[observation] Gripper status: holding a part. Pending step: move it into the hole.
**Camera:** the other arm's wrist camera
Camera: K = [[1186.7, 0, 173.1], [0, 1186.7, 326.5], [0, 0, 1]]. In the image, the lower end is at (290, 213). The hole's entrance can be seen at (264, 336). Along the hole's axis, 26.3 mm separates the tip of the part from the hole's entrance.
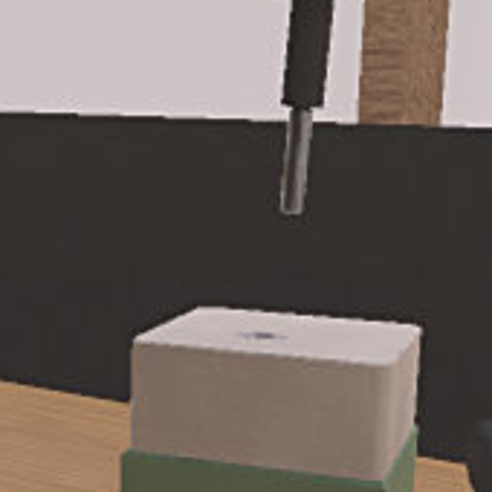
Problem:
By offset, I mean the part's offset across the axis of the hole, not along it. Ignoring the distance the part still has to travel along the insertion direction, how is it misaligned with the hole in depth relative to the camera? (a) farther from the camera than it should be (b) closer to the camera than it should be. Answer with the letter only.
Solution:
b

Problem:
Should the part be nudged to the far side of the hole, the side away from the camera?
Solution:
Yes

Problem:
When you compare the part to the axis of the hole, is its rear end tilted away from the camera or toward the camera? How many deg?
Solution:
toward, 2 deg

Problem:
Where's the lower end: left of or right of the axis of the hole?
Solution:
right

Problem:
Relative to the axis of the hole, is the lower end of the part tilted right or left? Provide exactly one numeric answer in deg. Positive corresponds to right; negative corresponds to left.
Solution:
-3

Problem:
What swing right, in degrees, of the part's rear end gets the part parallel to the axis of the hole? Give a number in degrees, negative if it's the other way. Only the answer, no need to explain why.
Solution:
-3

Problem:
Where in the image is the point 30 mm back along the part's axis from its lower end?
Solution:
(309, 34)

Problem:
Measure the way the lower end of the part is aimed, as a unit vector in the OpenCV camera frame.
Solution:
[-0.08, 0.97, 0.21]

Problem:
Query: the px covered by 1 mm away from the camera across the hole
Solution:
0.9

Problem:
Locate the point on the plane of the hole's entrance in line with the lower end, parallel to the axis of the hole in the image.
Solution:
(283, 362)

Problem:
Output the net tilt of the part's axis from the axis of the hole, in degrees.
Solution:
3 deg
